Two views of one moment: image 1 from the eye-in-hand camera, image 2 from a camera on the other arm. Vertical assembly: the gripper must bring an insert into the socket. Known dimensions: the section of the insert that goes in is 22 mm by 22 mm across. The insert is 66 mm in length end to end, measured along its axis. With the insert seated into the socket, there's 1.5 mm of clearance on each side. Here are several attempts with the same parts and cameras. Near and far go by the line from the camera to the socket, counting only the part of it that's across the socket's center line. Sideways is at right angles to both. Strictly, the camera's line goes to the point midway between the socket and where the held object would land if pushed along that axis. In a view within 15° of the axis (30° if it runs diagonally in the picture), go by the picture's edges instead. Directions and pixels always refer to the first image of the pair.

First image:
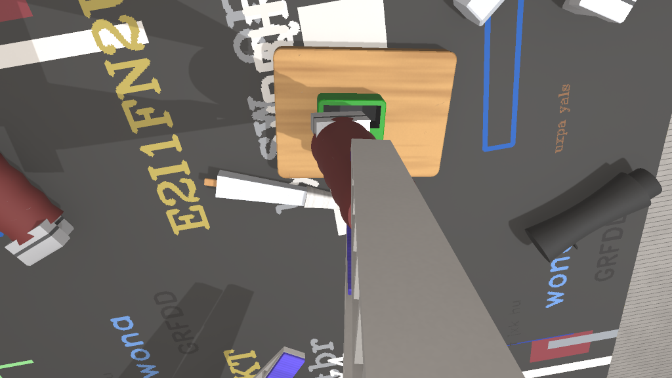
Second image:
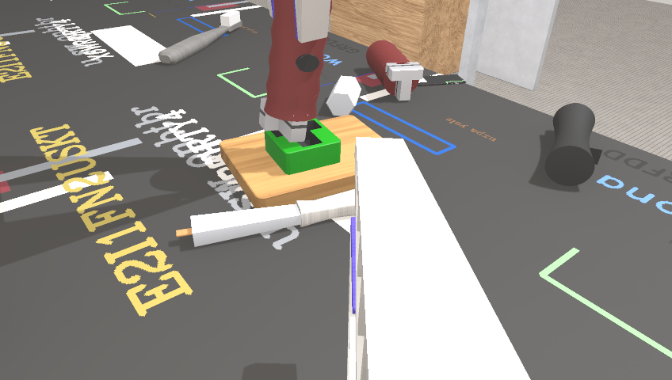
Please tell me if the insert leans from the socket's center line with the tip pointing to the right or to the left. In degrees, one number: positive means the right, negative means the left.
-8.0
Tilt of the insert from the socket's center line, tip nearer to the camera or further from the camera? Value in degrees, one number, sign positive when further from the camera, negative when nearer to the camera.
-2.9
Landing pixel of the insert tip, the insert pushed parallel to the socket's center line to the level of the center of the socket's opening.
(334, 133)
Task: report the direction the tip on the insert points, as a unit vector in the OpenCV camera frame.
[-0.23, -0.45, 0.86]

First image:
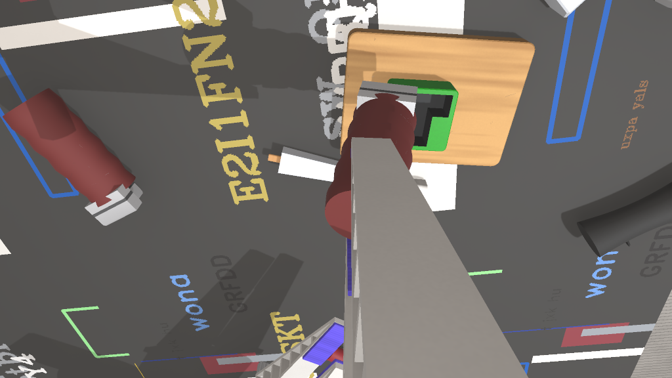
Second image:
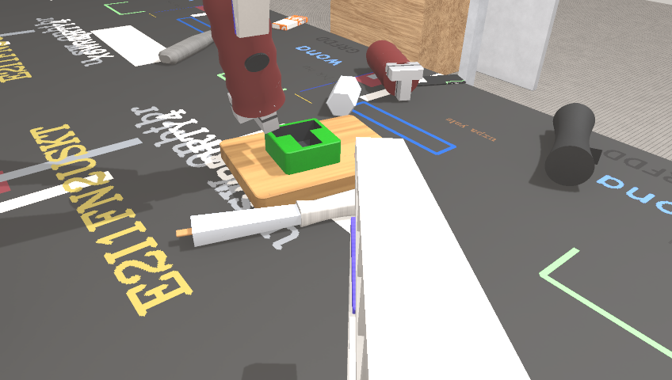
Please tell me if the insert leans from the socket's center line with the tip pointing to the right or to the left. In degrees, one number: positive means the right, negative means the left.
14.6
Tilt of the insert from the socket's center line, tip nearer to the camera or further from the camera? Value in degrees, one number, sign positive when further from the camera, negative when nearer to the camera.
-3.2
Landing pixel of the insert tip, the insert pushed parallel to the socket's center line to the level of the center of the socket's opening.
(385, 100)
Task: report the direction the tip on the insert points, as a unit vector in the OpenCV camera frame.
[0.20, -0.65, 0.73]

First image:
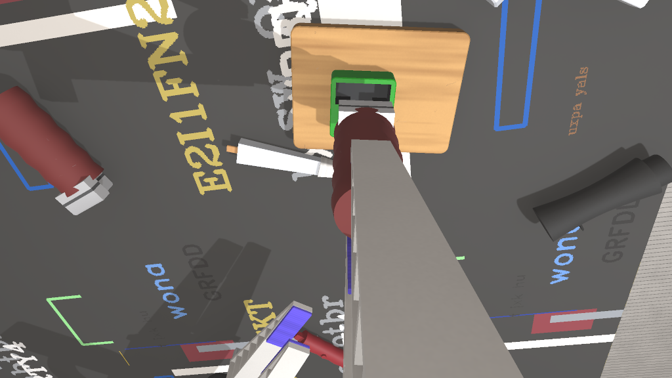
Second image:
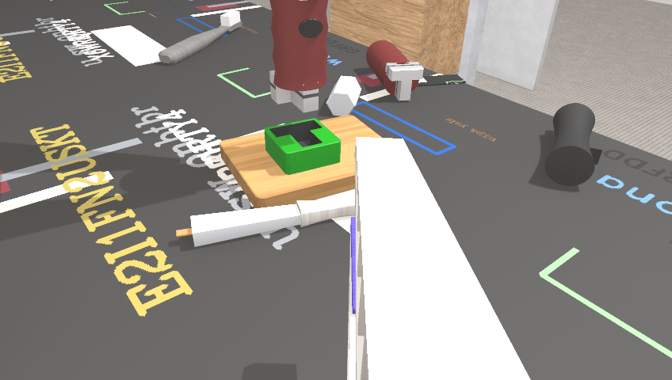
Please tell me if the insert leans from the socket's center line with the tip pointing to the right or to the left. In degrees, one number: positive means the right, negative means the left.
0.0
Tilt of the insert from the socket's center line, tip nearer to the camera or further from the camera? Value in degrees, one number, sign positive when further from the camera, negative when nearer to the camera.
0.0
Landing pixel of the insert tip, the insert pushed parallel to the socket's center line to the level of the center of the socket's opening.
(361, 109)
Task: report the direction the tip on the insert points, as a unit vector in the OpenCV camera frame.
[0.01, -0.54, 0.84]

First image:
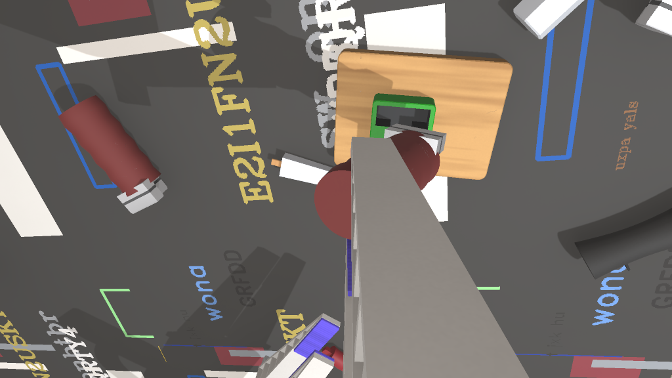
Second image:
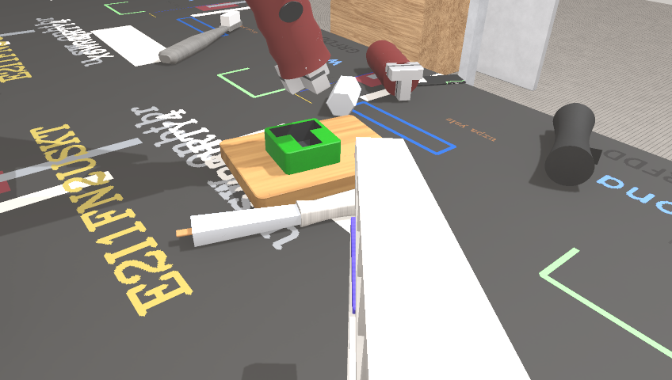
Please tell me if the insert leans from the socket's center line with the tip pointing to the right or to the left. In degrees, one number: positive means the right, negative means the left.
19.3
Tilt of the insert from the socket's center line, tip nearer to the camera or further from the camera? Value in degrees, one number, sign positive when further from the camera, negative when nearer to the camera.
10.7
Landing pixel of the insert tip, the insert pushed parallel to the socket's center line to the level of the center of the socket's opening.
(416, 132)
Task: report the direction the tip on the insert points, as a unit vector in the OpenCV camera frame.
[0.48, -0.31, 0.82]

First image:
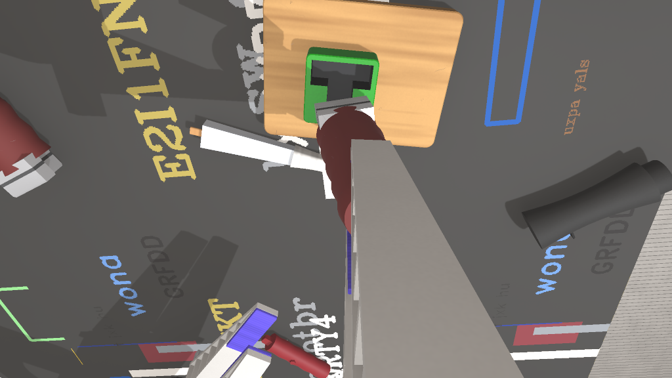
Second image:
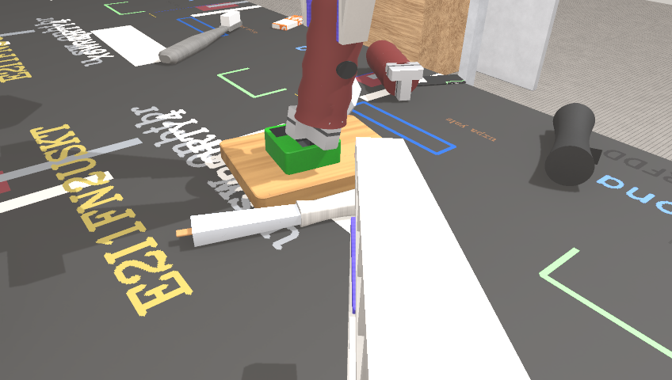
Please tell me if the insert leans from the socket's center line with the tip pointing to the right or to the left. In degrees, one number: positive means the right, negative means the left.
-10.6
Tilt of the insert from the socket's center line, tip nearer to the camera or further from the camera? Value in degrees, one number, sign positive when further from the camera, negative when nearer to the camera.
-0.9
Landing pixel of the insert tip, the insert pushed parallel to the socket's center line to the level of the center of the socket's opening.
(342, 120)
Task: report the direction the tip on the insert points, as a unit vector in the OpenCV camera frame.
[-0.17, -0.55, 0.82]

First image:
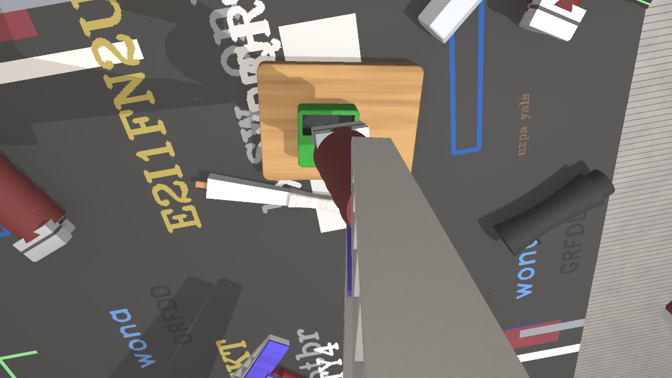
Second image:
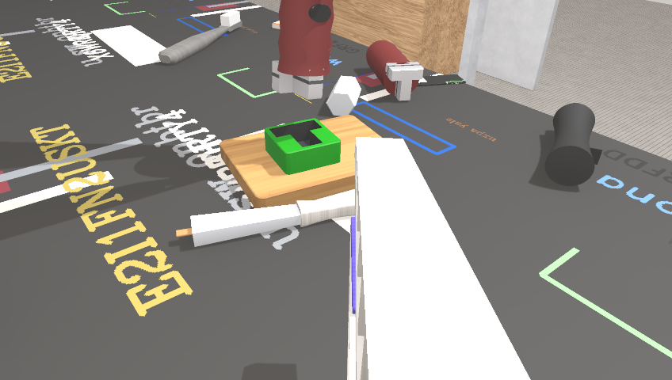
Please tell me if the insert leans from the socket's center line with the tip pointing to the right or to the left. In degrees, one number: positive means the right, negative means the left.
-7.7
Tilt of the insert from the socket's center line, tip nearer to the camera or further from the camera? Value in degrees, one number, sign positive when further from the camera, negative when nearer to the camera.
4.2
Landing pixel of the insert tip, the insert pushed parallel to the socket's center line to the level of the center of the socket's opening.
(333, 132)
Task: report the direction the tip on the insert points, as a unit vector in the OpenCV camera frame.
[-0.21, -0.36, 0.91]
